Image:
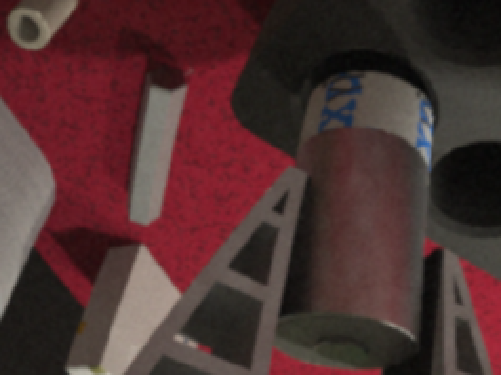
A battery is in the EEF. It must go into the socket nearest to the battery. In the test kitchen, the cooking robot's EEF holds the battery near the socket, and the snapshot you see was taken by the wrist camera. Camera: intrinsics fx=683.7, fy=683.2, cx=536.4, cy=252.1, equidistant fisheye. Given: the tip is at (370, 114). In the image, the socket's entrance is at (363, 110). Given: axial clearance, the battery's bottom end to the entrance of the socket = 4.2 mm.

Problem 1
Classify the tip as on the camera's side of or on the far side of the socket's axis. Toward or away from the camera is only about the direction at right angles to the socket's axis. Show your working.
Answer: Tip at (370, 114), socket at (363, 110)
Gap along the axis ≈ 4.2 mm
Pushed straight in, it lands at (372, 102)
Its miss has a component of 9.0 px towards the camera
Scale that way ≈ 3.79 px/mm
Offset = 9.0 / 3.79 = 2.4 mm
Final answer: camera's side
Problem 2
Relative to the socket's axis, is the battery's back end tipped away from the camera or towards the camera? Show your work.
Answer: Tip at (370, 114)
50 mm back along its center line: (341, 345)
If it were straight, that would be at (340, 313)
The difference has a component of 37.1 px away from the camera
At about 3.5 px/mm, that's 37.1 / 3.5 = 10.6 mm
Its back end leans asin(10.6 / 50) = 12° that way, so its tip points towards the camera
Final answer: away
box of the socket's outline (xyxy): [299, 54, 429, 160]
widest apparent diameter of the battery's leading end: 126 px
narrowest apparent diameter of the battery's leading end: 81 px
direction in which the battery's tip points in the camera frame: [-0.03, -0.87, 0.49]
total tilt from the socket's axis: 12°
